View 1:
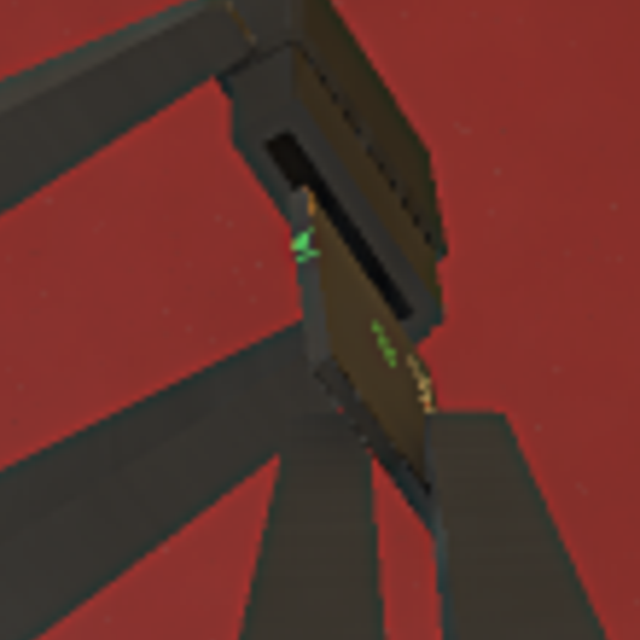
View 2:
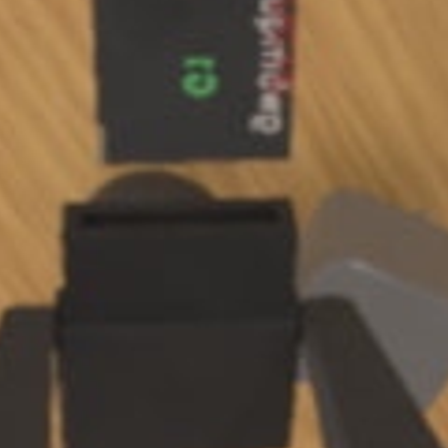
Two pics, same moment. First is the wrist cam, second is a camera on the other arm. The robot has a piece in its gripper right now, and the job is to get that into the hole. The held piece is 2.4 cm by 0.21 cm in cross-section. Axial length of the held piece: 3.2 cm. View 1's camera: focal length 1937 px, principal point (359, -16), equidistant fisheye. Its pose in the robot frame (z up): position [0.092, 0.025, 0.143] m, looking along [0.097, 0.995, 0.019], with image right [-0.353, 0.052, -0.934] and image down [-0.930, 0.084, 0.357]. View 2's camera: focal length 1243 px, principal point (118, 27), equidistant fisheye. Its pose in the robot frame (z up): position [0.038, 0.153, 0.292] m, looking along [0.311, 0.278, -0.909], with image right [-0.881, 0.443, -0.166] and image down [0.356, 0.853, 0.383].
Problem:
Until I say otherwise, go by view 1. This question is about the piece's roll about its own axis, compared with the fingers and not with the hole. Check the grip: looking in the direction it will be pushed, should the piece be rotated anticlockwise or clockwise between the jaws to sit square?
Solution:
It should be rotated clockwise between the jaws.
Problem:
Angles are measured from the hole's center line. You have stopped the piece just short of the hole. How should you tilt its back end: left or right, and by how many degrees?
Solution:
Left, 2°
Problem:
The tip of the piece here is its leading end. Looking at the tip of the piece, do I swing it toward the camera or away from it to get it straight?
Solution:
Toward
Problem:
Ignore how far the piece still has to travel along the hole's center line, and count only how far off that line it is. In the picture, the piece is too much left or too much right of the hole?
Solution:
Too much right
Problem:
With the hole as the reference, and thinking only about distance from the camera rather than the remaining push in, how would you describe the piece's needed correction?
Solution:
Closer to the camera
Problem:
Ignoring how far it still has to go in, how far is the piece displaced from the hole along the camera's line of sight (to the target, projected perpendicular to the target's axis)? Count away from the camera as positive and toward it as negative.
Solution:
+1 mm
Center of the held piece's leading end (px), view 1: (359, 283)
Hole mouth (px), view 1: (340, 231)
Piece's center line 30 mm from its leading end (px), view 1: (390, 450)
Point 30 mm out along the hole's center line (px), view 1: (356, 394)
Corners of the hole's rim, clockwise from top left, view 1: (261, 144), (289, 128), (416, 314), (389, 328)
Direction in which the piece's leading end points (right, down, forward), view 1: [-0.09, -0.33, 0.94]
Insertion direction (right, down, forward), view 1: [-0.05, -0.36, 0.93]
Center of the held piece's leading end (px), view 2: (194, 159)
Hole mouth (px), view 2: (179, 217)
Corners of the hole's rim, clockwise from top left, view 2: (80, 212), (275, 207), (278, 221), (80, 227)
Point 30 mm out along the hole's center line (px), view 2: (181, 4)
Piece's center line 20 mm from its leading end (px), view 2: (194, 11)
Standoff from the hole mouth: 8 mm
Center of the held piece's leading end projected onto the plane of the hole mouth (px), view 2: (193, 214)
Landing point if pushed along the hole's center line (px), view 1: (355, 242)
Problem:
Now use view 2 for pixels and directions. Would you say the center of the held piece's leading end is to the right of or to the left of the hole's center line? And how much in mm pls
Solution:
Right, 2 mm
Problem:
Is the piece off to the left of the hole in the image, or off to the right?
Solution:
It's off to the right.
